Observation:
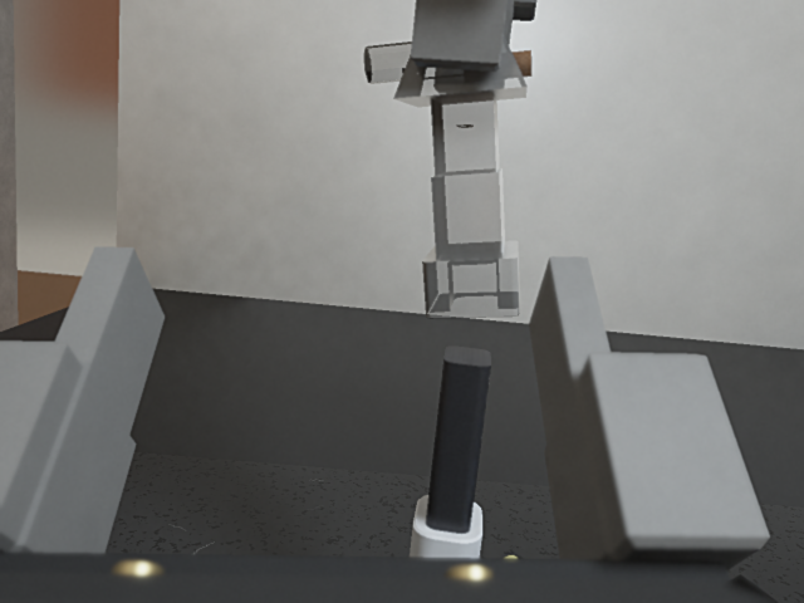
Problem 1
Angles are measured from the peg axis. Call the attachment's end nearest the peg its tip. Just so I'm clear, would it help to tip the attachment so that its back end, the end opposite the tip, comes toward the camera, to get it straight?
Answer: No
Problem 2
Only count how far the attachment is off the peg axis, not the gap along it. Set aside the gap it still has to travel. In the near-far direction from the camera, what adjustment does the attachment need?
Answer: Move it nearer the camera.
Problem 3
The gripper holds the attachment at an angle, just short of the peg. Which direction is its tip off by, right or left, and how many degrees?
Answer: Right, 9.3 degrees
